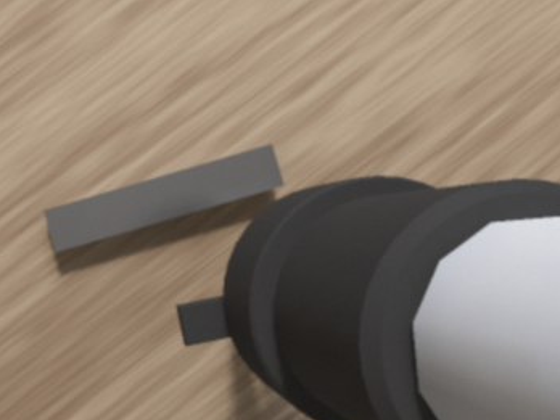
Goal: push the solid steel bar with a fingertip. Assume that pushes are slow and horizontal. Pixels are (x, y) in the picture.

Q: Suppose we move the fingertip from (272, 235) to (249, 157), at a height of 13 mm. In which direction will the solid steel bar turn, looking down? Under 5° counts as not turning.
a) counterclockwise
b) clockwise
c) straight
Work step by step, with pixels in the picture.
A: In the picture, it goes mostly up.
The center of mass is at (161, 198).
The push's line passes right of the center of mass.
Pushing up, right of the center of mass, turns it counterclockwise.
Answer: a
